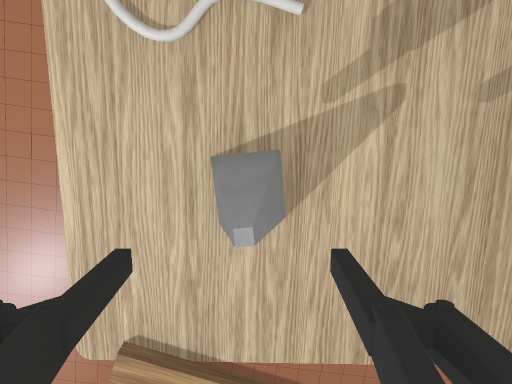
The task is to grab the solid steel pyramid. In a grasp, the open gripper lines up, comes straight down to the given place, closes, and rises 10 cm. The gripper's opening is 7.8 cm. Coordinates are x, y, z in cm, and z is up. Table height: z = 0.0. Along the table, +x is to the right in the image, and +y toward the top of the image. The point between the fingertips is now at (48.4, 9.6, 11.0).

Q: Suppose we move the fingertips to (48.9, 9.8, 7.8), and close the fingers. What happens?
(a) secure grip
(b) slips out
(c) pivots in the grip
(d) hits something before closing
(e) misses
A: a
